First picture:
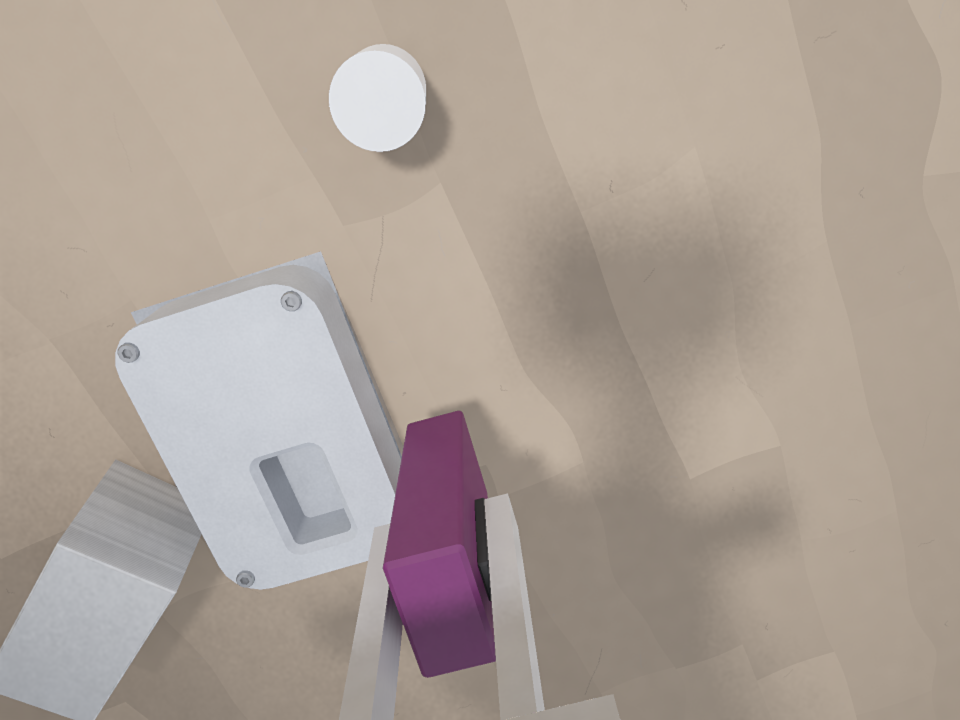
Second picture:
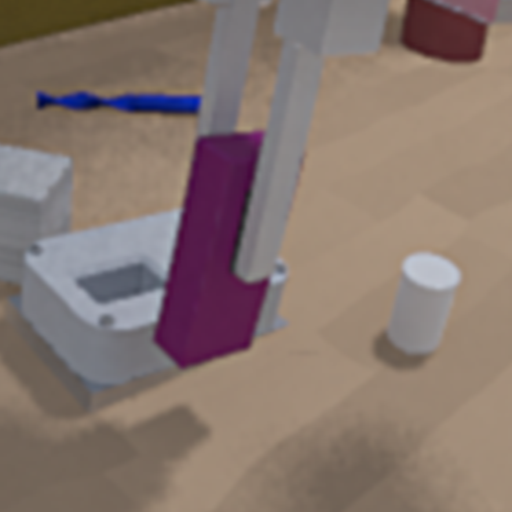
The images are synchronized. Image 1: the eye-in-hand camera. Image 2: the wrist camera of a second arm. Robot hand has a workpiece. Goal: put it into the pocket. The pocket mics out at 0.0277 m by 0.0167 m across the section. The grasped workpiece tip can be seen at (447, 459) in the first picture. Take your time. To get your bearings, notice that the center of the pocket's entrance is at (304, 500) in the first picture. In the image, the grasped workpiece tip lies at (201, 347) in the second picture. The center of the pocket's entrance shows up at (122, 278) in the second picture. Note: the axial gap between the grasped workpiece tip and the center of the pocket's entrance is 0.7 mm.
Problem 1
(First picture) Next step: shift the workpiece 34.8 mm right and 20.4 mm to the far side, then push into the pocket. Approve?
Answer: Not yet. That move goes the wrong way. Tilt the workpiece's rear end 2.2 degrees to the far side, pivoting on its tip. Roll it 2.1 degrees counterclockwise, as seen from its rear end. Shift the workpiece 34.8 mm left and 20.4 mm to the far side. Then guide it straight in.
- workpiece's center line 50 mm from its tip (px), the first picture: (443, 571)
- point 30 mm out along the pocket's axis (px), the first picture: (279, 569)
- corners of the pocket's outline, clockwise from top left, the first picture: (254, 465), (314, 447), (352, 533), (295, 550)
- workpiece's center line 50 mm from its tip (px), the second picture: (240, 191)
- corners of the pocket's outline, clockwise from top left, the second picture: (71, 274), (142, 256), (172, 281), (100, 302)
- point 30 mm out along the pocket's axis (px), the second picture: (134, 194)
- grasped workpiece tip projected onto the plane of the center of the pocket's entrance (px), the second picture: (201, 348)
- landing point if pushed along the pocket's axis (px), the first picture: (447, 458)

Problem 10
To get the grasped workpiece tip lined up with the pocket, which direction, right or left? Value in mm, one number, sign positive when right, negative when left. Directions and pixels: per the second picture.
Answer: -27.0

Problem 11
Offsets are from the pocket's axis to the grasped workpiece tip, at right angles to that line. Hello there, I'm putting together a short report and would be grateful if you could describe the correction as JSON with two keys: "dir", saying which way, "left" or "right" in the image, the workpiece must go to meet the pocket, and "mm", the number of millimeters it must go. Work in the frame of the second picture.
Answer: {"dir": "left", "mm": 27.0}
